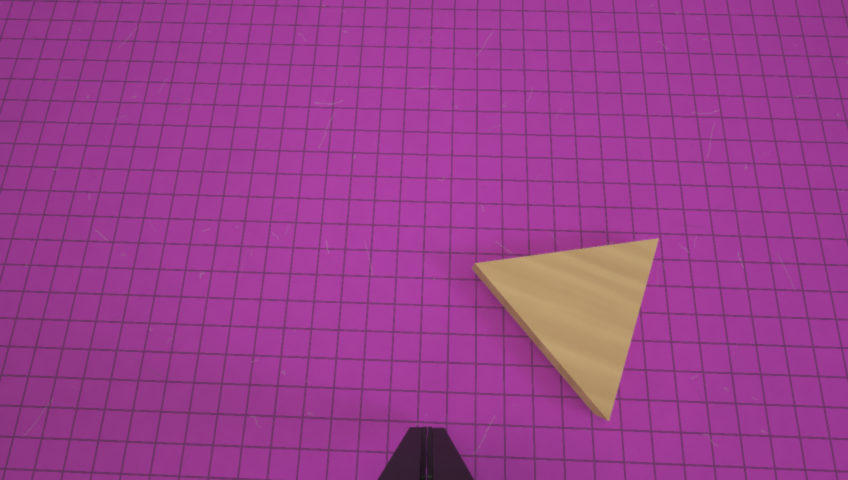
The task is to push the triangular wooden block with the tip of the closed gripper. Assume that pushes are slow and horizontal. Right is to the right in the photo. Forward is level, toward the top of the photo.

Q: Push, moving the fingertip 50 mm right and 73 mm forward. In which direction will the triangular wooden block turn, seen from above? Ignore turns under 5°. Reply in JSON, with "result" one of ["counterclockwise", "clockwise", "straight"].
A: {"result": "clockwise"}
